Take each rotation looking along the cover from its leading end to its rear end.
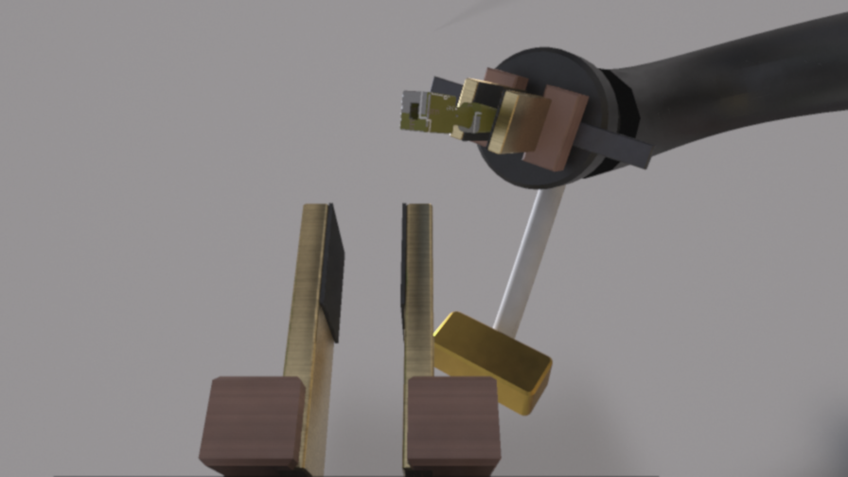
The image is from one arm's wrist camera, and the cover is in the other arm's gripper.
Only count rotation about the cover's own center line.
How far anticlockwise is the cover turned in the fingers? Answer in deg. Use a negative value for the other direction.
13

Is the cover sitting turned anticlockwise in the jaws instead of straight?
Yes
